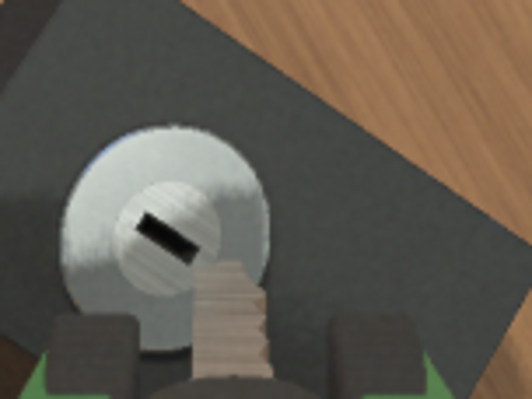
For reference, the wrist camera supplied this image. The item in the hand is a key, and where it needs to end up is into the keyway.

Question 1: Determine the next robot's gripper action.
Tilt the key's tail end 15 degrees right and 7 degrees up in the image, pivoting on its tip. Turn it 35 degrees clockwise, as seen from its tail end. Move the key 2 mm left and 2 mm down in the image. Then guide it straight in.

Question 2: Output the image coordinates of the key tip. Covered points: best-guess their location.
(230, 270)

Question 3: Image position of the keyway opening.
(167, 238)

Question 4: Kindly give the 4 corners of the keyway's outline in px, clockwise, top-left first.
(146, 210), (200, 247), (189, 266), (134, 229)

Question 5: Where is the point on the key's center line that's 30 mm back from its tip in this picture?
(233, 382)

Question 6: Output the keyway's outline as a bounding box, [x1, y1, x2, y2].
[134, 210, 200, 266]

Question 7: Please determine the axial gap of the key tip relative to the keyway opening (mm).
26 mm

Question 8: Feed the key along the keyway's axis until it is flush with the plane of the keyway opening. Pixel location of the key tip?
(179, 220)

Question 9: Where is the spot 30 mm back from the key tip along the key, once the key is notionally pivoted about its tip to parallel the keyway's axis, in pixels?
(307, 344)
